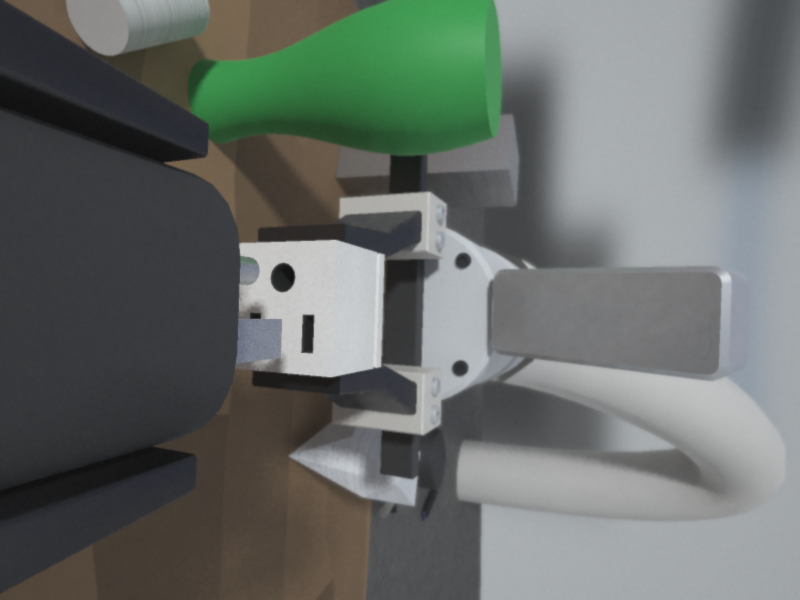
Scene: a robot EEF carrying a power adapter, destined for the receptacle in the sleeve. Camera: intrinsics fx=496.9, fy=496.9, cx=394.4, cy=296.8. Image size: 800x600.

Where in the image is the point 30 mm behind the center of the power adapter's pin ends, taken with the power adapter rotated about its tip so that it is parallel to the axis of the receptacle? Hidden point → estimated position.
(75, 298)
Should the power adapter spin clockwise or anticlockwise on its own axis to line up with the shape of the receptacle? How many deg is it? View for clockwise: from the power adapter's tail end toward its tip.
0 degrees
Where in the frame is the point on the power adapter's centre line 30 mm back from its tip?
(75, 301)
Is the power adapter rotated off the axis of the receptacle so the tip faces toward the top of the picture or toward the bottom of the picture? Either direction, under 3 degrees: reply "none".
none
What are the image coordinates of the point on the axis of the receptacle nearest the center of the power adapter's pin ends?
(230, 304)
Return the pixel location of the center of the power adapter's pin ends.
(248, 305)
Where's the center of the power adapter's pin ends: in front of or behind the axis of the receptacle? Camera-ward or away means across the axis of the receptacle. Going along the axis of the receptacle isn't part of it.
In front
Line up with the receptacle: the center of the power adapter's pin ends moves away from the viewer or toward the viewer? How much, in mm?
Away, 4.0 mm
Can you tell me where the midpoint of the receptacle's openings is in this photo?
(281, 306)
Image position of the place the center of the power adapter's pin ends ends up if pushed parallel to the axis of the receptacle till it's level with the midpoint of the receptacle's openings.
(298, 308)
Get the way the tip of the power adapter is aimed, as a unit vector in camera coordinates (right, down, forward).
[0.39, 0.03, 0.92]
